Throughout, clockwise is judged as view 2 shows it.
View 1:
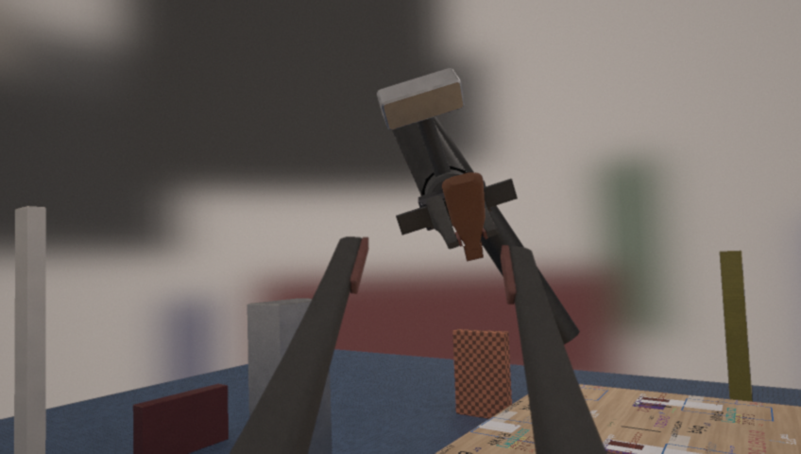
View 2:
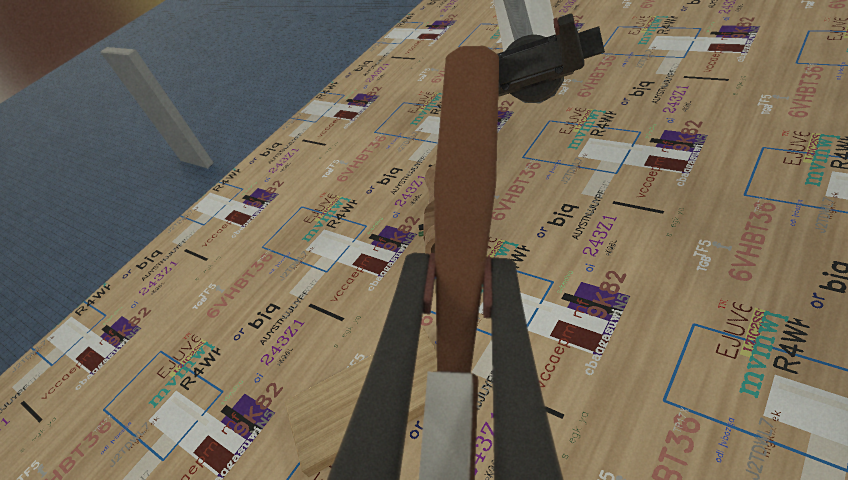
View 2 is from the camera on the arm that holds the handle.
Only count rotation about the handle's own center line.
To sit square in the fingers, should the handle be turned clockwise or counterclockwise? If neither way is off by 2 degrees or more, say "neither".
Clockwise
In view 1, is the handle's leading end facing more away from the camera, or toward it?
Toward
